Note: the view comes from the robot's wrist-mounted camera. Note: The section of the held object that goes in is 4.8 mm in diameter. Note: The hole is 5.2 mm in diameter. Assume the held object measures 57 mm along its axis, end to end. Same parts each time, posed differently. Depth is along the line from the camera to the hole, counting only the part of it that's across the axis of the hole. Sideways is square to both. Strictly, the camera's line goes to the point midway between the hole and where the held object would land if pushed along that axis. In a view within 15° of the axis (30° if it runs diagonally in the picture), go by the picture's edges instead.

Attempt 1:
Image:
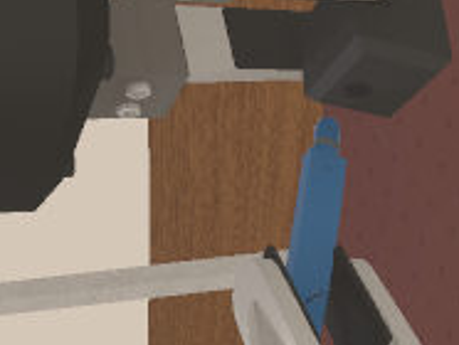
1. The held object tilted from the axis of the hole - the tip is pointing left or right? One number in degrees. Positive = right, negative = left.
8.8
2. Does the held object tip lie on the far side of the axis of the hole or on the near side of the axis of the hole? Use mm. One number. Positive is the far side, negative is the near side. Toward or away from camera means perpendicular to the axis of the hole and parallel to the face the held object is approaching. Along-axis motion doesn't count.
9.6
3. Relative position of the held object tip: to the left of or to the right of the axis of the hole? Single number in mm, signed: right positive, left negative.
-5.7

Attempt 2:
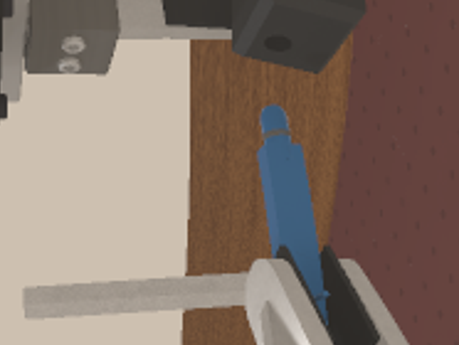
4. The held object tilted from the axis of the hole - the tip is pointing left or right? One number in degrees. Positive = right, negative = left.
-11.2
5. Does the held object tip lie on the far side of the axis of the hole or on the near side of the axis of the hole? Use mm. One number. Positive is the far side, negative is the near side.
2.9
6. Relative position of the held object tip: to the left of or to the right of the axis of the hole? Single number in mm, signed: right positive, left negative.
-1.3

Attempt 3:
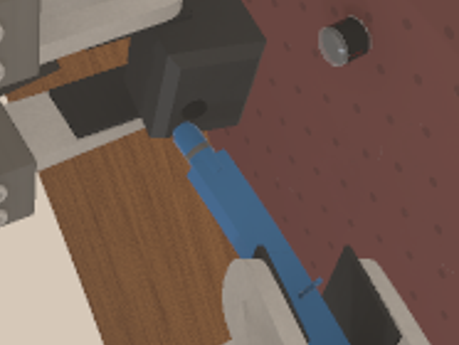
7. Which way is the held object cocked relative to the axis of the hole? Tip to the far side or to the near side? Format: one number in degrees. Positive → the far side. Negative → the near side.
-15.6
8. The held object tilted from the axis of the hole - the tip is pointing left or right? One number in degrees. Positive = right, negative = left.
-9.8
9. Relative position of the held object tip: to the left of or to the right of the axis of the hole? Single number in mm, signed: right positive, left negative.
-3.5

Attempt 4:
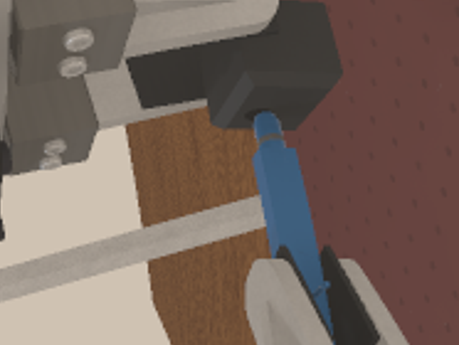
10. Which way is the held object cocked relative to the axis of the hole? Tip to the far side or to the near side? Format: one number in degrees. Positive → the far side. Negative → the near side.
5.7
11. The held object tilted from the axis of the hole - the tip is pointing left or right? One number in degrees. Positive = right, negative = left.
-3.0
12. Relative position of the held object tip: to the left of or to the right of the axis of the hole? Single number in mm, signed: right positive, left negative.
1.0

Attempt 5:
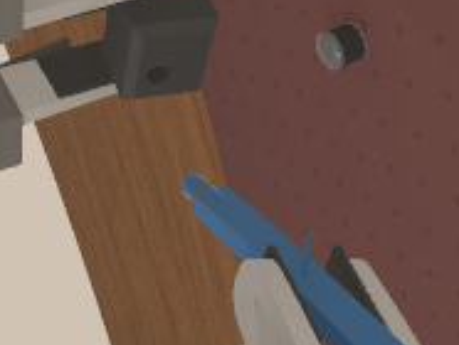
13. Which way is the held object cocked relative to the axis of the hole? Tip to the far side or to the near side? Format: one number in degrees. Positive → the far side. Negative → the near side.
17.6
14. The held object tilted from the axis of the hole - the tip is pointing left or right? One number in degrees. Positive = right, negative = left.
-20.4
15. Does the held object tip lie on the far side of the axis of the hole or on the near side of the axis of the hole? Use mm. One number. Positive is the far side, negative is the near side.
2.3
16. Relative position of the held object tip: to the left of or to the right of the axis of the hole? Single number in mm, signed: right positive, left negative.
-2.4

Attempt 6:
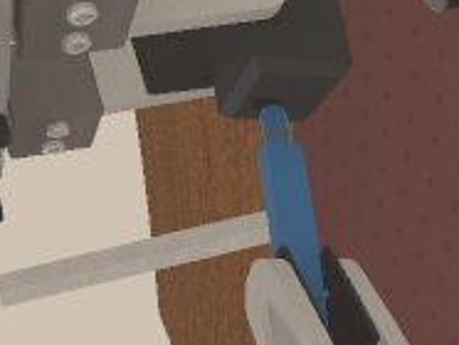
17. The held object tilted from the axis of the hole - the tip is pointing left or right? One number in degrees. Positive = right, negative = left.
-2.1
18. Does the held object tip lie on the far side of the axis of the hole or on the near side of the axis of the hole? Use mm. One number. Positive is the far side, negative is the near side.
0.7
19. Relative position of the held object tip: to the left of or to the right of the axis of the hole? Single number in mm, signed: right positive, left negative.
0.8

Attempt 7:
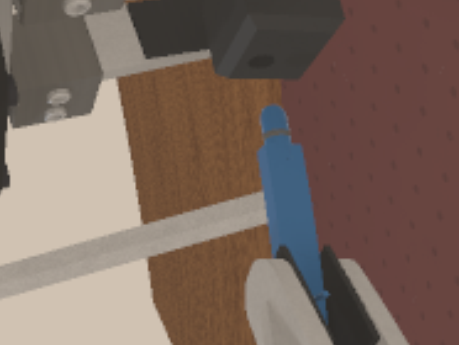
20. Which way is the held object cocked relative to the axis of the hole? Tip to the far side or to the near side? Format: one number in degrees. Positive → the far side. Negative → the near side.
0.0
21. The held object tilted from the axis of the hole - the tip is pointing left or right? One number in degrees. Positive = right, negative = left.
0.0
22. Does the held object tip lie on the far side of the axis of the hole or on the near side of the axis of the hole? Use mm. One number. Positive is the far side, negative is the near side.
0.0
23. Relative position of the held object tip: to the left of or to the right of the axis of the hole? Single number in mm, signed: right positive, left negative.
0.0

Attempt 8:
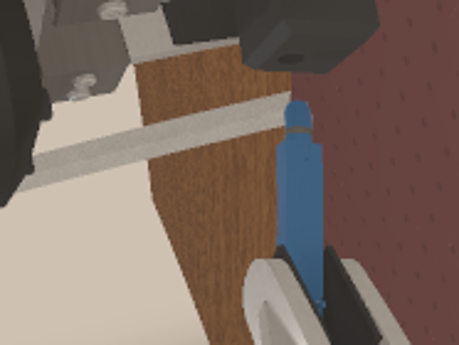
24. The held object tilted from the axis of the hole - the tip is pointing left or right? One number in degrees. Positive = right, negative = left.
4.7
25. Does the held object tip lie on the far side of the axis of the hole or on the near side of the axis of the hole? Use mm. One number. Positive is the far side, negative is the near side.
-2.2
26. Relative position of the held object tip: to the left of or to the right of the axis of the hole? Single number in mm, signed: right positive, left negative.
-0.2
